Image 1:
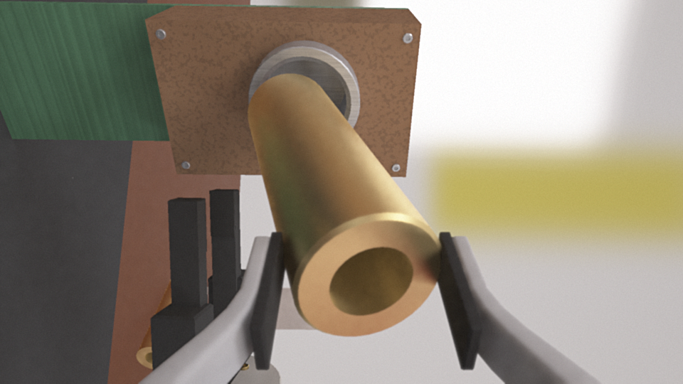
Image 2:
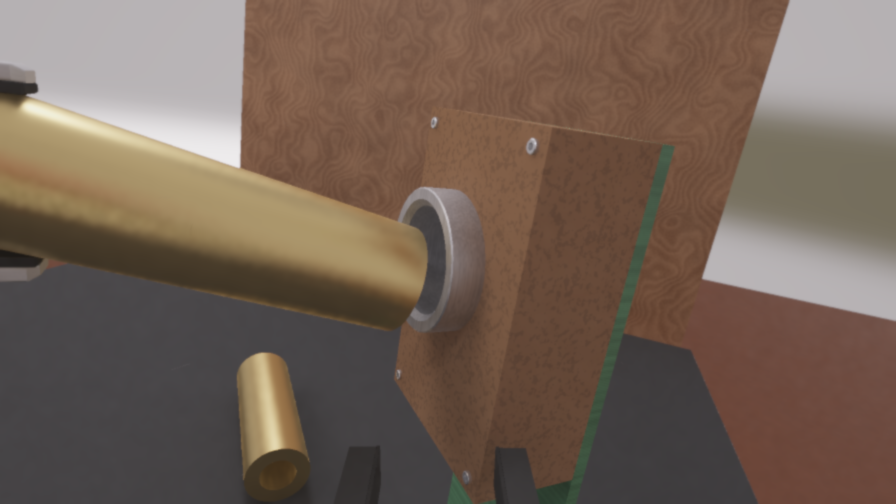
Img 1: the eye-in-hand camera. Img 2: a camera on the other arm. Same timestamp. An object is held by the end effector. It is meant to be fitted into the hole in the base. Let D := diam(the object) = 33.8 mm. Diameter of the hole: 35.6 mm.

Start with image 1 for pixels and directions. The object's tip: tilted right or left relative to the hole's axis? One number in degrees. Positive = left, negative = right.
15
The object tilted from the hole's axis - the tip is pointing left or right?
left
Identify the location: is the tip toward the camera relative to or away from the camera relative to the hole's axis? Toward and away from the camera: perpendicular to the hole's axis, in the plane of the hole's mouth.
away
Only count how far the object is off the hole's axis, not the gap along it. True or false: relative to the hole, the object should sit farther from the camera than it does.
False
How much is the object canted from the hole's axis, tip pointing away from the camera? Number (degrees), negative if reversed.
5
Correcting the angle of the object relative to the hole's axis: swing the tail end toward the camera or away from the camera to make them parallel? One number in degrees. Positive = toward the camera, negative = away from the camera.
-5
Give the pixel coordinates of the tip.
[289, 114]
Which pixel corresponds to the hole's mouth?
[304, 104]
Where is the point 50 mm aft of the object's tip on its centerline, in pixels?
[316, 169]
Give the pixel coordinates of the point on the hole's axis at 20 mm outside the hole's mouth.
[300, 122]
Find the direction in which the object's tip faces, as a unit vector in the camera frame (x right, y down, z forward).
[-0.27, -0.49, 0.83]
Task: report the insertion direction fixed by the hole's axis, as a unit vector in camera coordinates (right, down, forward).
[0.00, -0.52, 0.86]
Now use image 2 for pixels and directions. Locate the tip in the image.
[398, 278]
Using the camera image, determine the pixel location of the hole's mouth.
[418, 259]
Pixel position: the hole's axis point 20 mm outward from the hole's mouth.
[358, 259]
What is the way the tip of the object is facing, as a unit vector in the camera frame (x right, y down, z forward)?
[0.82, 0.27, 0.50]
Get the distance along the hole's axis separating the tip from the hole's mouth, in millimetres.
6.9 mm
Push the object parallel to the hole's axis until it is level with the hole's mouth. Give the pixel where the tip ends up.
[418, 277]
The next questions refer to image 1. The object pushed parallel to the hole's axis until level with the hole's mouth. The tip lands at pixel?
[291, 108]
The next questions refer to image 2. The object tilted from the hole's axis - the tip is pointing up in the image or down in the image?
down
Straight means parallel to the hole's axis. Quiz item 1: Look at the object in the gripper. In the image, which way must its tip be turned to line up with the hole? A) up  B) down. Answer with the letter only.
A
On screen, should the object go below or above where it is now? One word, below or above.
above
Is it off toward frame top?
No
